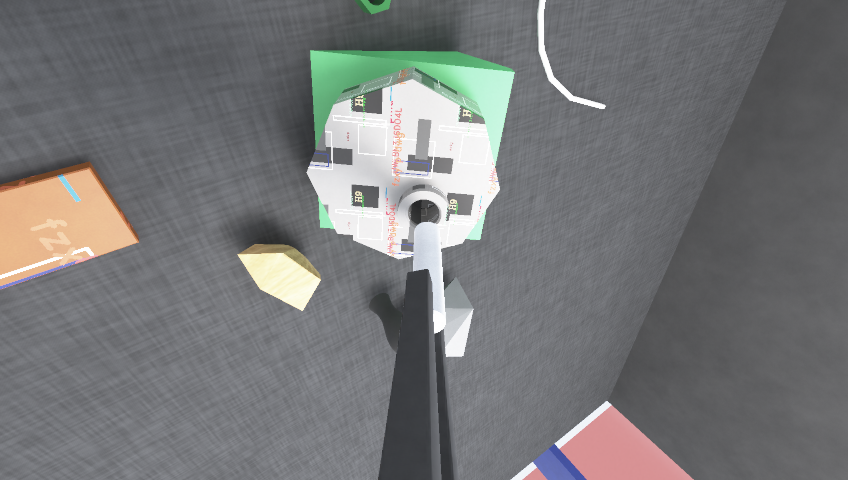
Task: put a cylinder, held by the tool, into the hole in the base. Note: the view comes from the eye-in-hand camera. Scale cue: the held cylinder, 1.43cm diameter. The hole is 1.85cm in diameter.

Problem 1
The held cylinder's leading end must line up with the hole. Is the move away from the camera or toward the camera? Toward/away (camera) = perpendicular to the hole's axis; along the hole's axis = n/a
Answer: Toward
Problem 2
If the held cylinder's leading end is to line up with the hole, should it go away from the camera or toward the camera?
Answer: Toward
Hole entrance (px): (423,214)
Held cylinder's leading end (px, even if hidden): (427,231)
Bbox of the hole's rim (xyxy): [407, 200, 439, 228]
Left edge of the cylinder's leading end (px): (416,231)
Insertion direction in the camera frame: [-0.01, -0.55, 0.83]
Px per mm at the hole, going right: 1.7
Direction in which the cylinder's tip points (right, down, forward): [-0.01, -0.57, 0.82]
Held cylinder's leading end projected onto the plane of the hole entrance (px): (426,219)
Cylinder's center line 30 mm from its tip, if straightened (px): (427,264)
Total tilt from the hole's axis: 1 degree
